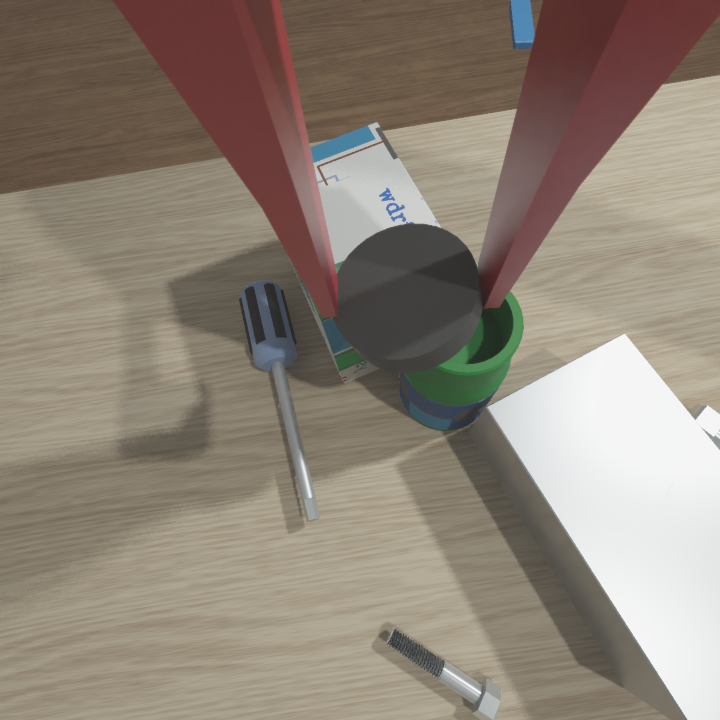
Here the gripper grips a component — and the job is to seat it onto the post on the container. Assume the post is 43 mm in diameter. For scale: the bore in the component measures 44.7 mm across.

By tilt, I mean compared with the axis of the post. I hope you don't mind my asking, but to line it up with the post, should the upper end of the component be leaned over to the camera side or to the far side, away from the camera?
Far side

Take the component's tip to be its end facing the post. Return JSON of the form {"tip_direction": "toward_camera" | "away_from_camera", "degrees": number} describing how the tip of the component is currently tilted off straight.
{"tip_direction": "away_from_camera", "degrees": 4}

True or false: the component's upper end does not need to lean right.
false

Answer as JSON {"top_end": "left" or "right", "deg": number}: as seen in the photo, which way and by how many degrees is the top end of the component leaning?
{"top_end": "left", "deg": 14}

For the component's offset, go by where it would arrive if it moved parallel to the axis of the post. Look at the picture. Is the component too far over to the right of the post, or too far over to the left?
left

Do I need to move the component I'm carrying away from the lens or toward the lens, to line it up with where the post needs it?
I need to move it away from the lens.
